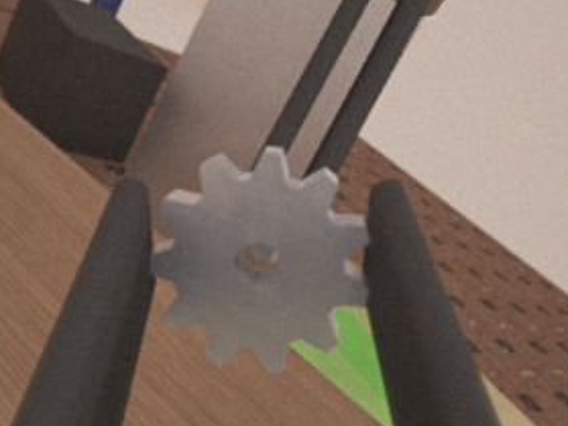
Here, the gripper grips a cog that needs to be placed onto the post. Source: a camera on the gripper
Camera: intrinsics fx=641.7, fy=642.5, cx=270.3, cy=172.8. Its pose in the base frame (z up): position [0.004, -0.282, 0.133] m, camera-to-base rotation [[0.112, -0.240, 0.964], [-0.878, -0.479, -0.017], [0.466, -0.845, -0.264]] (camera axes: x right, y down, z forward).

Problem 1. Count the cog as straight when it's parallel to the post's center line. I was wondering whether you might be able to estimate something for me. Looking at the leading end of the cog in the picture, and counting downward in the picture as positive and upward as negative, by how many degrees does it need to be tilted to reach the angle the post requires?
+5°
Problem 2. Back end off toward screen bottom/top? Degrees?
Toward screen bottom, 5°
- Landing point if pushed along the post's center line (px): (262, 249)
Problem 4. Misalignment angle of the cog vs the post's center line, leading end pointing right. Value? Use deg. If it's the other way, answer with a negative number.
4
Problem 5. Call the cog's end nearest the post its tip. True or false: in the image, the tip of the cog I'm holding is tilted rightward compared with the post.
True
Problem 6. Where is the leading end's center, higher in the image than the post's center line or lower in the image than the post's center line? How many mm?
0.1 mm higher
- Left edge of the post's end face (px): (251, 249)
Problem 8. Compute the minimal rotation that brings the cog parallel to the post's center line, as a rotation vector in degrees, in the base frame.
[0, 6, 1]
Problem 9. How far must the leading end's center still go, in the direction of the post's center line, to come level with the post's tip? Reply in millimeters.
Can't tell exactly when looking along the axis: about 0 to 7 mm. A look from the side would settle it.
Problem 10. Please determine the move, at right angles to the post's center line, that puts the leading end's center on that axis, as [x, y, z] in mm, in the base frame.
[0.0, 0.0, 0.0]
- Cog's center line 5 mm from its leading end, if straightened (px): (261, 257)
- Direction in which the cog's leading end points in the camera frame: [0.08, -0.15, 0.99]
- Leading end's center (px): (262, 251)
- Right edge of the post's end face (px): (273, 249)
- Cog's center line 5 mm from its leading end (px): (259, 260)
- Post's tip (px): (262, 249)
